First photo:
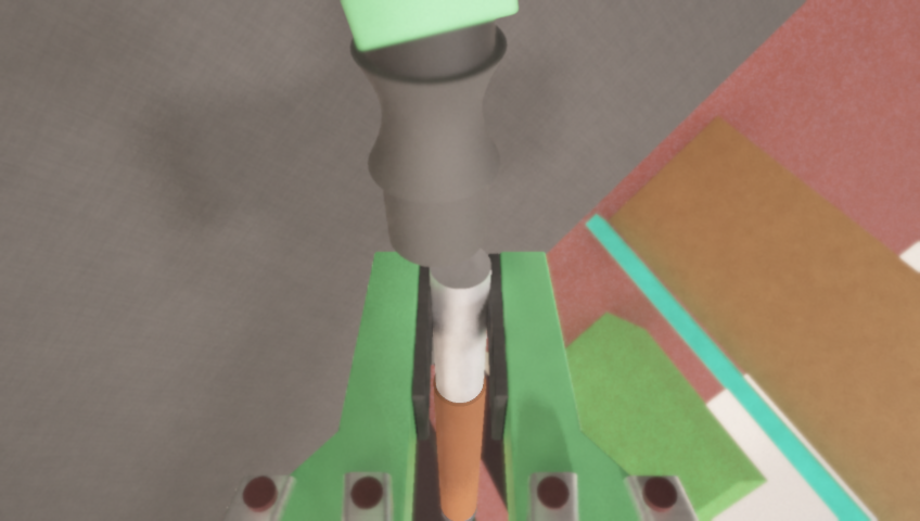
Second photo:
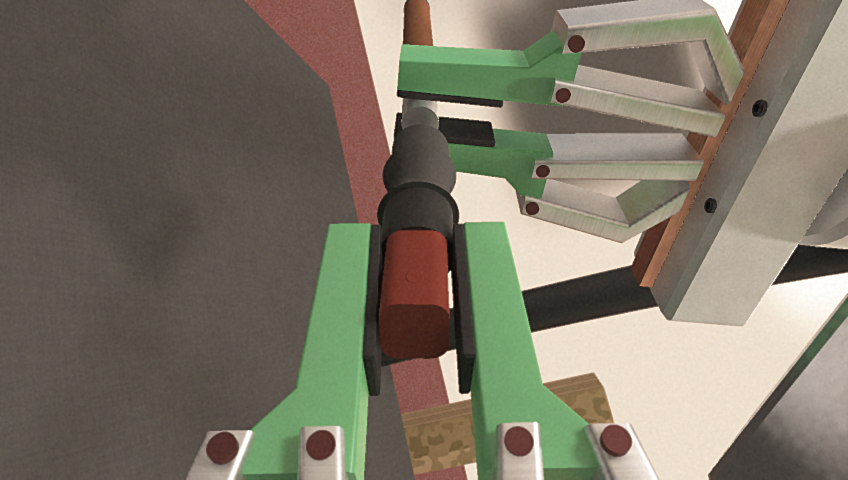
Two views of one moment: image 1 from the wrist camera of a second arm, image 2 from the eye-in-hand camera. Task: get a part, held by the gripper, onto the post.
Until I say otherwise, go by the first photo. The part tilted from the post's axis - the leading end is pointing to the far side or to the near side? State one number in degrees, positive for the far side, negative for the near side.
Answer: -2
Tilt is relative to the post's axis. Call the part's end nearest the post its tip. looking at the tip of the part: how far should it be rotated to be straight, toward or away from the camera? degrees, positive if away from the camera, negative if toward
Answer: +2°
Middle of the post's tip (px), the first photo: [460, 265]
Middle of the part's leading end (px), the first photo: [437, 232]
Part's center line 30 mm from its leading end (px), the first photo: [430, 74]
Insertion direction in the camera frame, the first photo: [0.00, 0.65, 0.76]
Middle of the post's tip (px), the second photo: [420, 124]
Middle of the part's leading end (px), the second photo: [420, 149]
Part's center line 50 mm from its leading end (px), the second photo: [416, 256]
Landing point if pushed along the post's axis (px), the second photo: [420, 136]
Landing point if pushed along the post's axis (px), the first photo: [438, 266]
